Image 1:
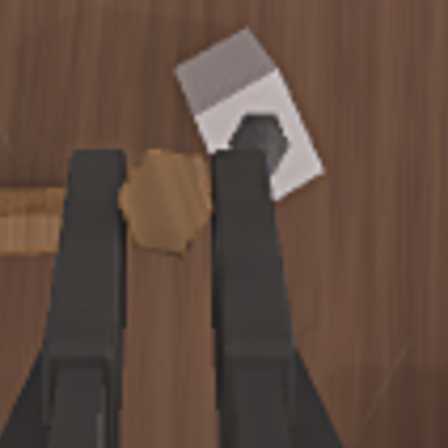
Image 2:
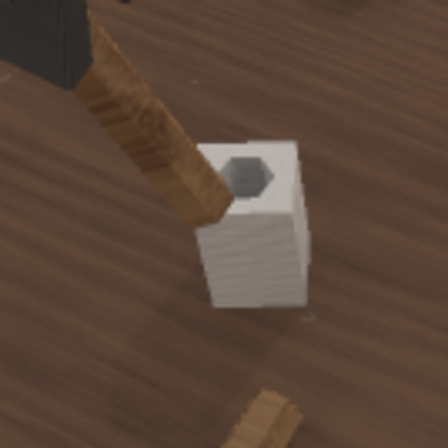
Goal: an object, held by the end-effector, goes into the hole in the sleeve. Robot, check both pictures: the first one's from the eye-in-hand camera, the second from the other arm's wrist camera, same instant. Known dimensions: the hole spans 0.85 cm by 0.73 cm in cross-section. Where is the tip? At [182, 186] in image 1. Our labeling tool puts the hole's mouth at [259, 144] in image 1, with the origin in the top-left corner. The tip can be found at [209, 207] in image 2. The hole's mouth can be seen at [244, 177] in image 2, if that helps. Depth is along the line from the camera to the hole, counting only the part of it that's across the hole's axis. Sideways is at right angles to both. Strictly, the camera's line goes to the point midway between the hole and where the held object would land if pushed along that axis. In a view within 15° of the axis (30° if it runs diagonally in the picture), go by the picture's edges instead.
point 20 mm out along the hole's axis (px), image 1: [294, 209]
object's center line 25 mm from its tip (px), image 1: [175, 192]
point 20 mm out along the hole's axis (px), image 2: [224, 74]
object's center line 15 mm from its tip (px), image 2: [150, 135]
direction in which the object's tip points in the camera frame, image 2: [0.43, 0.49, 0.76]
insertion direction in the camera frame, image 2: [0.08, 0.53, 0.84]
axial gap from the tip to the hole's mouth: 7.1 mm
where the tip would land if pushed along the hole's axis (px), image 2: [217, 240]
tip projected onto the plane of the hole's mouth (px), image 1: [175, 164]
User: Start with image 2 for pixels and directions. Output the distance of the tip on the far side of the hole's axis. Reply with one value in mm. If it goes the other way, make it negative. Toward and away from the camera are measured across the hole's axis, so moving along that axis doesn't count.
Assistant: -10.0
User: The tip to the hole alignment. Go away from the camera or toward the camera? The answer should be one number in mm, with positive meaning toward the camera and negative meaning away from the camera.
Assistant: -10.0
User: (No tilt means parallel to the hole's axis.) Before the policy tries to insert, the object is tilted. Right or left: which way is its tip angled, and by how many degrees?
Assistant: Right, 20.4 degrees
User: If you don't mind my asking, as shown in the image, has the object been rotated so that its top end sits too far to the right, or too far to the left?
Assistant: Its top end sits 20.4° too far to the left.
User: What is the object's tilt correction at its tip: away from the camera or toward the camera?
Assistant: The tip needs 4.7° away from the camera.
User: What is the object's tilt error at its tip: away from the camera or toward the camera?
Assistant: The tip is off by 4.7° toward the camera.
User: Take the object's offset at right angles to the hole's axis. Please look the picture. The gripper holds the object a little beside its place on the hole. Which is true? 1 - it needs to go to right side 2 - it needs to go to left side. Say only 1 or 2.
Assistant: 1
